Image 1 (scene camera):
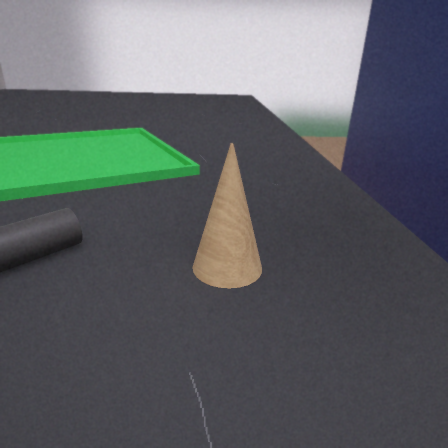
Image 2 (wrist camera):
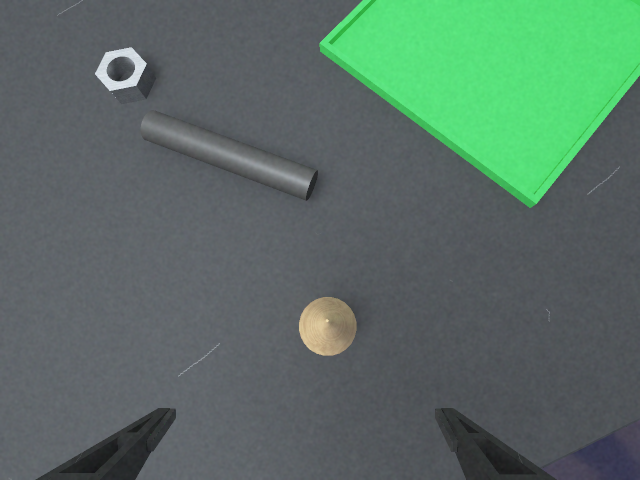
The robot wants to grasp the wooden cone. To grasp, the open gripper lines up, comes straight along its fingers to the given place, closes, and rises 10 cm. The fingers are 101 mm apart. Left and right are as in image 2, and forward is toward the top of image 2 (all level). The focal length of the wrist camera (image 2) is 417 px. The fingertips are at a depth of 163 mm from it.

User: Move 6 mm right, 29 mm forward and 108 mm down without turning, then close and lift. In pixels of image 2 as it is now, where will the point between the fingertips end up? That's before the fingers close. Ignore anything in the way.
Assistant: [323, 338]

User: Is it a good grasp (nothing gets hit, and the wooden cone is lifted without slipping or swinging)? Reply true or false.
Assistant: false

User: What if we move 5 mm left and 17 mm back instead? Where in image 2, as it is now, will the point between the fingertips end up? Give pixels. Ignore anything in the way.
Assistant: [292, 461]

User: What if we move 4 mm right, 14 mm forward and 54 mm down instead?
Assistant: [317, 366]

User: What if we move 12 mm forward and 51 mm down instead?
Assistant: [310, 372]

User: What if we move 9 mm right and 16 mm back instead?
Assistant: [328, 458]

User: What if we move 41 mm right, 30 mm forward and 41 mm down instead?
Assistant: [392, 336]

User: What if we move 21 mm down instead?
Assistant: [307, 405]

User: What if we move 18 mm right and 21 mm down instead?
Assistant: [347, 405]
